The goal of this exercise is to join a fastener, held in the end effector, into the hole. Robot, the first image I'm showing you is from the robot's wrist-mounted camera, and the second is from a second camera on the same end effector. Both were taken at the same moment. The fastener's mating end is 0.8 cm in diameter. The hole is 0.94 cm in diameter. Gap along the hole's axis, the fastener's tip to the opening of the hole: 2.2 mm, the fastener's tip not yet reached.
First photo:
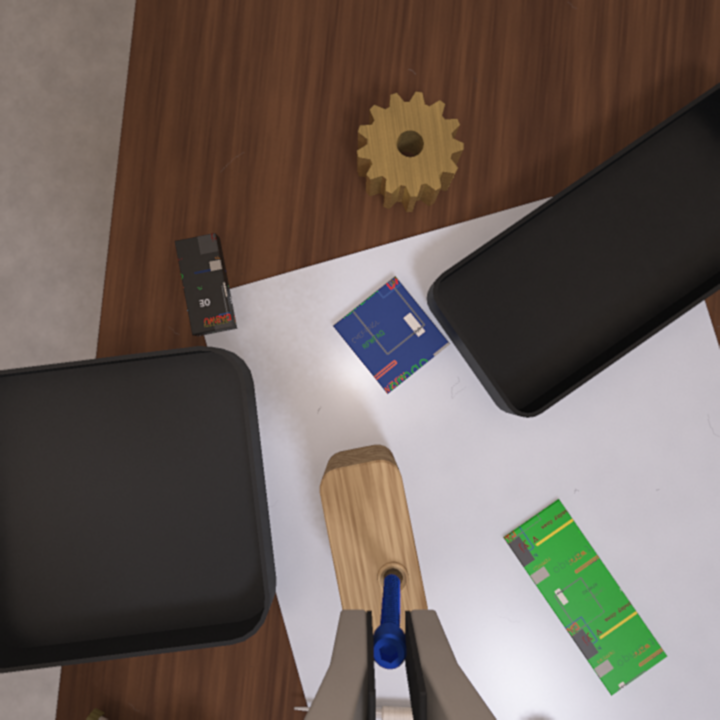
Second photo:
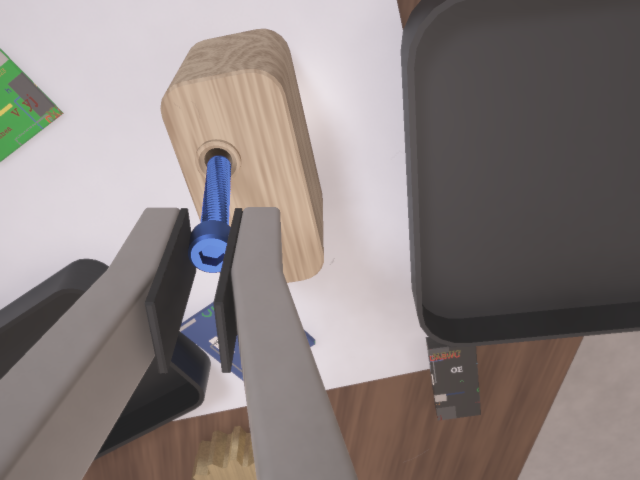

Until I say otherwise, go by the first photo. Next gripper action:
Swing the fastener's rear end 5 degrees right, pivoting on its tip. Shift the fastener 0.8 mm right. Then push it straight in.
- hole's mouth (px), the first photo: (393, 579)
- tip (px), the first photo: (391, 582)
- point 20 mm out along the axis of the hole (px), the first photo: (396, 602)
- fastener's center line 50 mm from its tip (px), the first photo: (388, 651)
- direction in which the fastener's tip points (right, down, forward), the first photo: [0.10, 0.03, 1.00]
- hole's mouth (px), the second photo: (217, 162)
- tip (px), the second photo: (219, 165)
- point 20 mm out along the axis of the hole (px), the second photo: (208, 192)
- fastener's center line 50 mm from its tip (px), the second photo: (212, 253)
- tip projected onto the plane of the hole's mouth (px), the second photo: (220, 162)
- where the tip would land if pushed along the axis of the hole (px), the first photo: (391, 579)
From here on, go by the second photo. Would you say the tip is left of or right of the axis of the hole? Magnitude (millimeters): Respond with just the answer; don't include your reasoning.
right, 0.7 mm
